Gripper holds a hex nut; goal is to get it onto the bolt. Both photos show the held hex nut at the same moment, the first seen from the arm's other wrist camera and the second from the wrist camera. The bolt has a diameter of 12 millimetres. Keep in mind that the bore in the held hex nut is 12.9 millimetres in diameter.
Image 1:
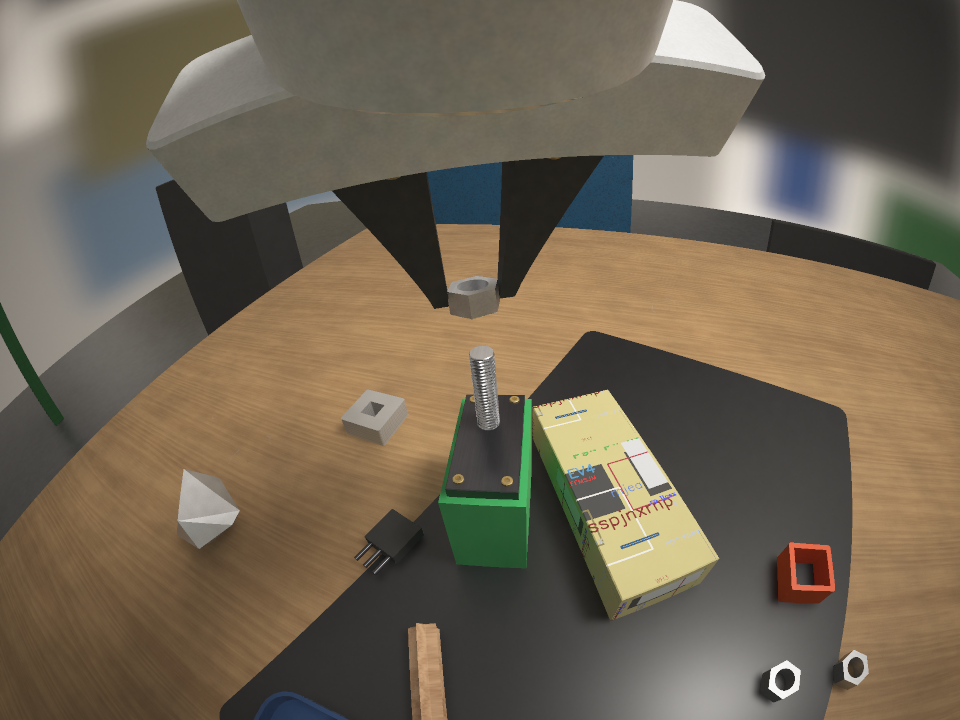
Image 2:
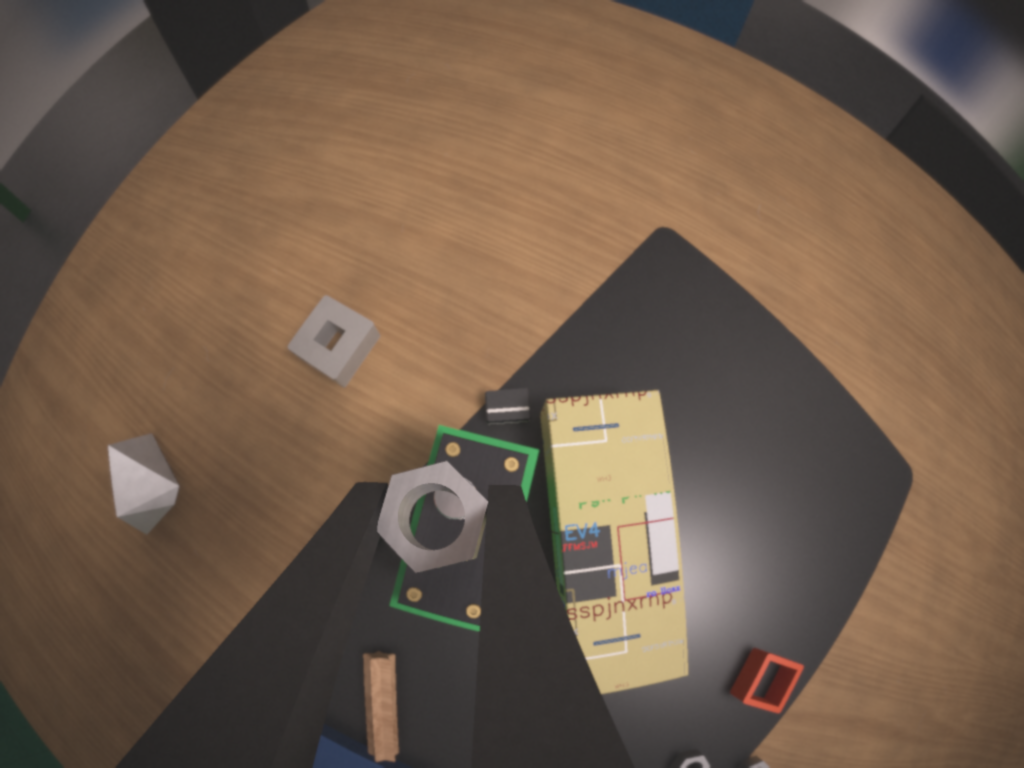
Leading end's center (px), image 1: (475, 308)
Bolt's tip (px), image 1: (481, 352)
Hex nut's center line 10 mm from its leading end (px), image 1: (472, 285)
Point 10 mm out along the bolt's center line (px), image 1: (479, 333)
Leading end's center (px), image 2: (439, 520)
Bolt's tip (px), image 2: (455, 497)
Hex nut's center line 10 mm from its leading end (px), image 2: (431, 516)
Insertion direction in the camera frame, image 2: [-0.02, 0.29, 0.96]
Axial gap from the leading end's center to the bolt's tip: 26 mm
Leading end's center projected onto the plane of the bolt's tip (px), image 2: (451, 519)
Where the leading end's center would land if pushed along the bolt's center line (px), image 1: (481, 360)
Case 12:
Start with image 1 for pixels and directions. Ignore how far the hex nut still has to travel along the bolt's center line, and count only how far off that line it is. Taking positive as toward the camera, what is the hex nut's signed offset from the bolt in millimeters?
+6 mm
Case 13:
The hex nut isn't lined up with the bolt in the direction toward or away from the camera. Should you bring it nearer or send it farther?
Farther
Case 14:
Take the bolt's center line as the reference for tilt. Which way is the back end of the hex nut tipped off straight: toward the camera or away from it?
The back end is tipped away from the camera.
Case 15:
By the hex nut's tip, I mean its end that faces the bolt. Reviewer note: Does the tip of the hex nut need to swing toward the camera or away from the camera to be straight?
The tip needs to swing 5° away from the camera.
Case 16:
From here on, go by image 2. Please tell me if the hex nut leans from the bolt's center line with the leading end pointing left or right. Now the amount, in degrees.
Right, 1 deg
